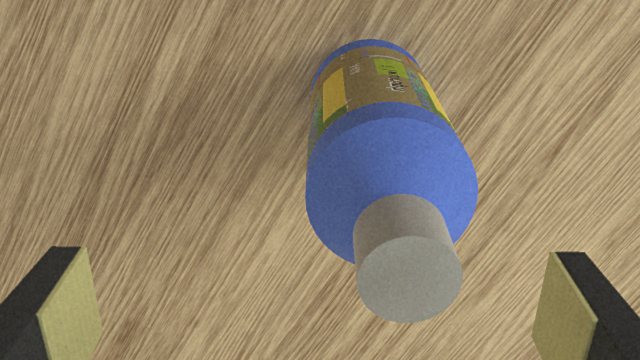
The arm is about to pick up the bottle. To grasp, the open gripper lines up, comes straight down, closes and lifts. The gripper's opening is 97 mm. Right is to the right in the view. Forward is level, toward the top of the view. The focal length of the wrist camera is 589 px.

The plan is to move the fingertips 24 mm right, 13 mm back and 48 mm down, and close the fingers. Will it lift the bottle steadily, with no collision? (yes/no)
yes

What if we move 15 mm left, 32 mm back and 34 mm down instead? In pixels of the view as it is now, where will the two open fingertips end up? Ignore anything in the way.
[101, 307] and [431, 310]
